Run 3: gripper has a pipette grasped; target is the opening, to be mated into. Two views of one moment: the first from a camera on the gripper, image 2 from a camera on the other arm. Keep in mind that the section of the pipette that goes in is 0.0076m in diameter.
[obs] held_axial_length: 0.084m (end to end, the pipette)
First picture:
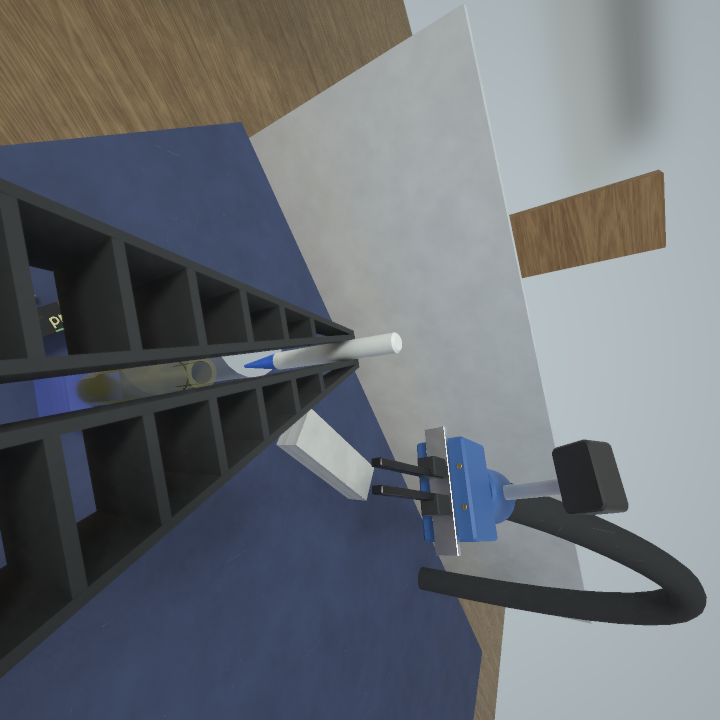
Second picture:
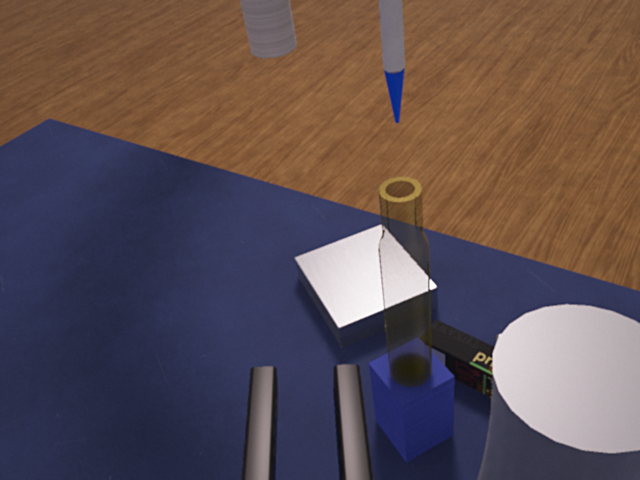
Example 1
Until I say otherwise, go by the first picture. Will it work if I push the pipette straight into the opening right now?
Yes. It's lined up and straight, so slide it straight in.
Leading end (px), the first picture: (245, 366)
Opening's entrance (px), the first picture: (201, 372)
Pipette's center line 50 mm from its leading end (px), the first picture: (326, 353)
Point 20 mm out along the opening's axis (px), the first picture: (226, 368)
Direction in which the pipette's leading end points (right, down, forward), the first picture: [-0.84, 0.11, 0.53]
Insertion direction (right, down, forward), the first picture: [-0.84, 0.11, 0.53]
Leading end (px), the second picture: (397, 122)
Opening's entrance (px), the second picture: (400, 189)
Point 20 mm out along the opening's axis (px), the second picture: (397, 148)
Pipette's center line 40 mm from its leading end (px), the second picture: (391, 21)
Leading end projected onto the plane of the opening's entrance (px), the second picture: (401, 190)
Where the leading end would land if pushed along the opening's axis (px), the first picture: (203, 372)
